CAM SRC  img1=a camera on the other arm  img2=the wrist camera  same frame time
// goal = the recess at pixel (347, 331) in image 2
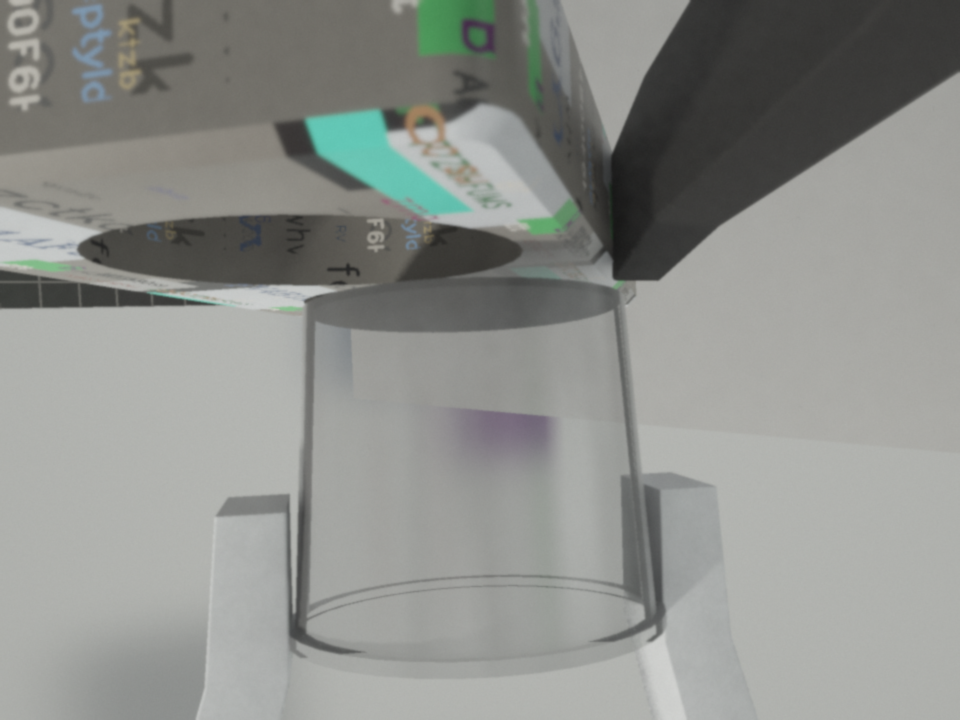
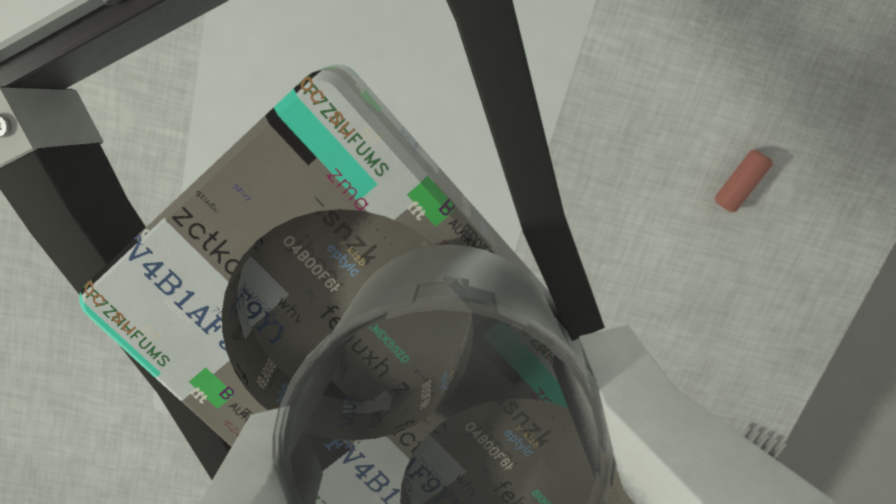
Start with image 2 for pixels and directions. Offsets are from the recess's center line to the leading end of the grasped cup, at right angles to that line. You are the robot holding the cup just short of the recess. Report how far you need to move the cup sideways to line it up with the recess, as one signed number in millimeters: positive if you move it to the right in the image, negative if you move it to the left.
-25.2 mm

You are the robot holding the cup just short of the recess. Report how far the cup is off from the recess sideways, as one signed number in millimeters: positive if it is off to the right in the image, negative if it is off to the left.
+25.2 mm

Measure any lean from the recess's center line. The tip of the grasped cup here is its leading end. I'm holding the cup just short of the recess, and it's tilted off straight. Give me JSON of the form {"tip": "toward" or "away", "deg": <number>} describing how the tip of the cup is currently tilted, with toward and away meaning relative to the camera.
{"tip": "away", "deg": 2.9}

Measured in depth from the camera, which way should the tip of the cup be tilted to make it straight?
Toward the camera

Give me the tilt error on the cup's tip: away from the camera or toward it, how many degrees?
Away from the camera, 2.9°
